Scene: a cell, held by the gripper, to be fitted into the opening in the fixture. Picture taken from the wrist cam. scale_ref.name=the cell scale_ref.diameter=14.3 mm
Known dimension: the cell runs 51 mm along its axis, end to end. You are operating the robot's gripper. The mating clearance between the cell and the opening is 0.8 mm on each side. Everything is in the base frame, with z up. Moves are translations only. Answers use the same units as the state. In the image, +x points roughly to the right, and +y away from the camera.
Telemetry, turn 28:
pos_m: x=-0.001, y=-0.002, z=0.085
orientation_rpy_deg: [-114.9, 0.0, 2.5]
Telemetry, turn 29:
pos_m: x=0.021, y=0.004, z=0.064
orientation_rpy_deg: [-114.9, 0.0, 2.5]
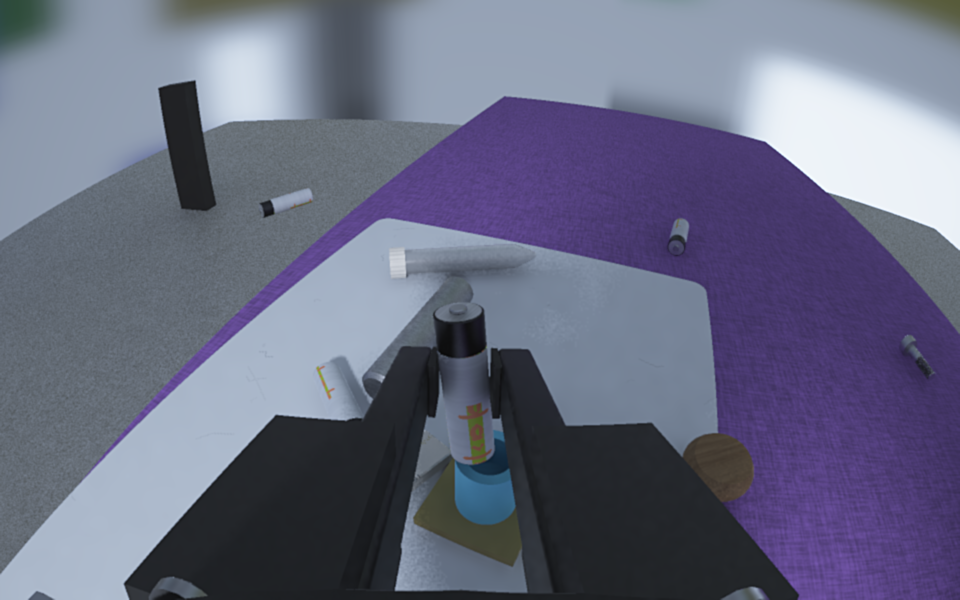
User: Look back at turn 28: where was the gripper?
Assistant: x=-0.001, y=-0.002, z=0.085
